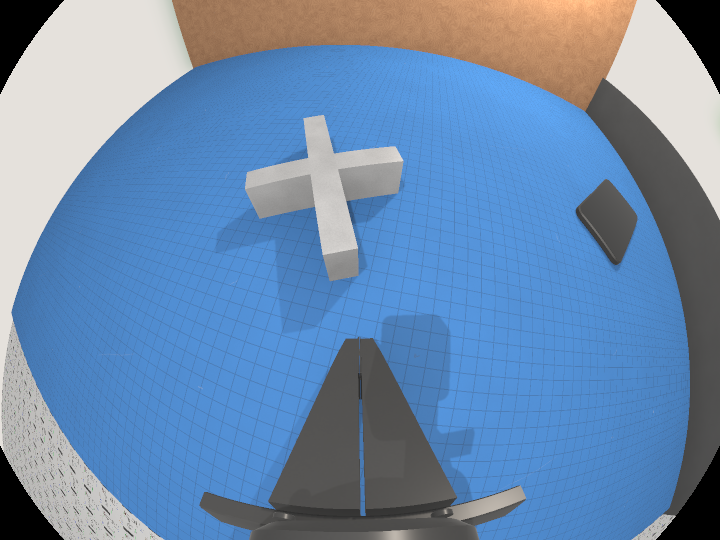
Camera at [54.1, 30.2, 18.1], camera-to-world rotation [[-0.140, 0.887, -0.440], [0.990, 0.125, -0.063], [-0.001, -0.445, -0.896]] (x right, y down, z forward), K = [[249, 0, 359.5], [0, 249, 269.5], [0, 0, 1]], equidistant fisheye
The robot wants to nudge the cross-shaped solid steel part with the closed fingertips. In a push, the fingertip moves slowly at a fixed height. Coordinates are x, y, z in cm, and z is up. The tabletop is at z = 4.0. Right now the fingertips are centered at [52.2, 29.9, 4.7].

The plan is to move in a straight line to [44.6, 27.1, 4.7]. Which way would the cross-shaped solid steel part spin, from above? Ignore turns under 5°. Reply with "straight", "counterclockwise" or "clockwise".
straight

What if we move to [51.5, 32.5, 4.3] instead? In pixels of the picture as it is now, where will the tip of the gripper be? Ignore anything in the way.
[406, 344]

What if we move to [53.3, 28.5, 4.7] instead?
[330, 366]
